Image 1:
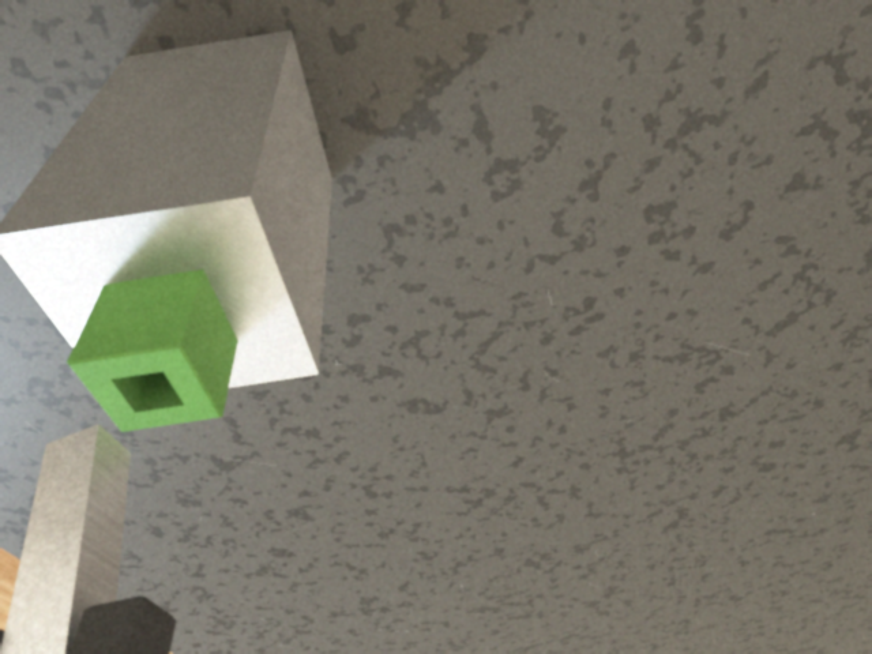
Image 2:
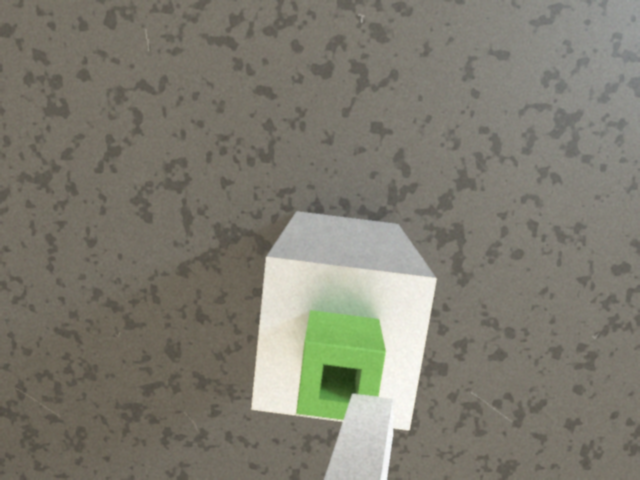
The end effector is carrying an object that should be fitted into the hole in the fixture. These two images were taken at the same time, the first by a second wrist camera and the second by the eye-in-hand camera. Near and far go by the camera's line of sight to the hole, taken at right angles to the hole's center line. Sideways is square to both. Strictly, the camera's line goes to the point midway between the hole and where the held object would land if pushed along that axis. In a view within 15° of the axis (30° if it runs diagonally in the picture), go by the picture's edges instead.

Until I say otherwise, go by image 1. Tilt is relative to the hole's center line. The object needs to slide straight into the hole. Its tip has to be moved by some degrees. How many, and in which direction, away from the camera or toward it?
6 degrees, toward the camera.

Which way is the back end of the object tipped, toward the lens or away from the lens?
Toward the lens

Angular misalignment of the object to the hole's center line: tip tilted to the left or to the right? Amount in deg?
9° left

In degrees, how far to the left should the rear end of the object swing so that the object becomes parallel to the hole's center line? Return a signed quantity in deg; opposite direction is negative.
+9

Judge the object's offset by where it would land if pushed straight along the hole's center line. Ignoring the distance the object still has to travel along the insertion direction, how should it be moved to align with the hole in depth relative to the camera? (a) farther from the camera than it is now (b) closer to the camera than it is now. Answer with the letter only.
b

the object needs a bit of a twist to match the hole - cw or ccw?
cw

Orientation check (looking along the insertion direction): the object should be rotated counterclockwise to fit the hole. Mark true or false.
False

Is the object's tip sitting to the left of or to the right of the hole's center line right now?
Left

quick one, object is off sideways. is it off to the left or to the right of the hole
to the left
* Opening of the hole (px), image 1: [148, 392]
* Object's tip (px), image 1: [90, 447]
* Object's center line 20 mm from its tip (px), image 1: [72, 561]
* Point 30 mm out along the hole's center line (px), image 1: [94, 557]
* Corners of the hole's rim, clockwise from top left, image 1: [110, 379], [163, 371], [184, 405], [135, 412]
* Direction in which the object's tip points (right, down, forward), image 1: [-0.27, -0.65, 0.71]
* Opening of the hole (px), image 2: [340, 384]
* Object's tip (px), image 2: [372, 414]
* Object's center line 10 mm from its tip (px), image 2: [366, 442]
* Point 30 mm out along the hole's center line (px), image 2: [339, 475]
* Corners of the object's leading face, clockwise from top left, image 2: [352, 393], [393, 398], [392, 435], [352, 430]
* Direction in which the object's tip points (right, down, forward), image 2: [0.22, -0.17, 0.96]
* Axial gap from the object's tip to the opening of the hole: 10.5 mm
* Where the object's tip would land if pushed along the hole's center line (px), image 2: [369, 388]
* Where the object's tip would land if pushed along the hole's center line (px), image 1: [109, 398]

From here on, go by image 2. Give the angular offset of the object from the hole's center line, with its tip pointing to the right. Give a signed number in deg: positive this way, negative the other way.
+11

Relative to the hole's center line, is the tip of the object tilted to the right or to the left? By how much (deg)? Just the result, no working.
11° right
